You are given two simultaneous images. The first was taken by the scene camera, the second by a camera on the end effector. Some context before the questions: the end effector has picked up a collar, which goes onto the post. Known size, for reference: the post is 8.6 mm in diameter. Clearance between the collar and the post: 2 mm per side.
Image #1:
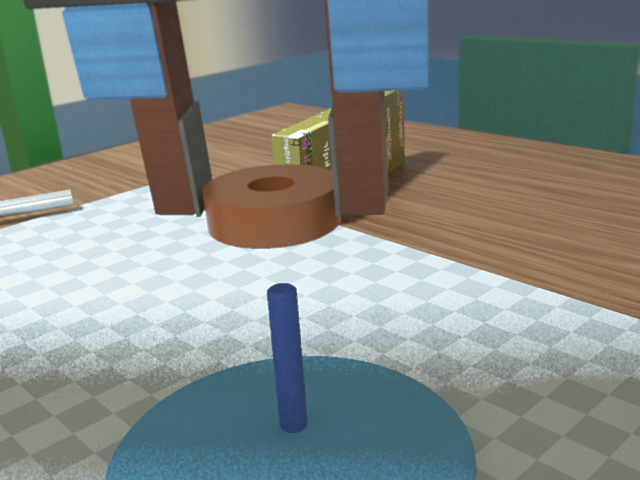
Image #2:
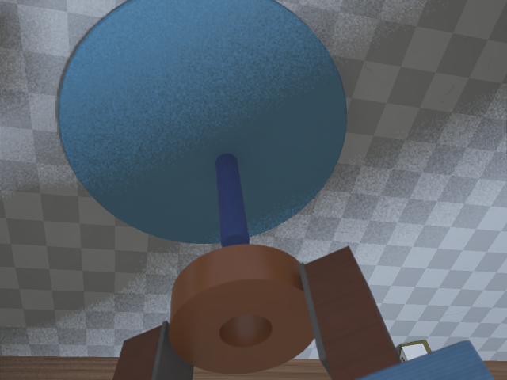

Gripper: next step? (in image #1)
It's lined up and straight, so slide it straight on.
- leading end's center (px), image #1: (274, 223)
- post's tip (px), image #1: (281, 288)
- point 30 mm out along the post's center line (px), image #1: (272, 185)
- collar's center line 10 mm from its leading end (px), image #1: (271, 187)
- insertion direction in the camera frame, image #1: [0.06, 0.92, 0.38]
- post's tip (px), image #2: (235, 243)
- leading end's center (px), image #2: (241, 294)
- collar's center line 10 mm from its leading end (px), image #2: (245, 327)
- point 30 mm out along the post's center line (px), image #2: (245, 329)
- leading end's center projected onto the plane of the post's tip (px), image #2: (236, 243)
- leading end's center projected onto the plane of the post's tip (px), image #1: (280, 288)
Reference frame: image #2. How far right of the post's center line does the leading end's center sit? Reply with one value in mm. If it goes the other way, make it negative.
+0.2
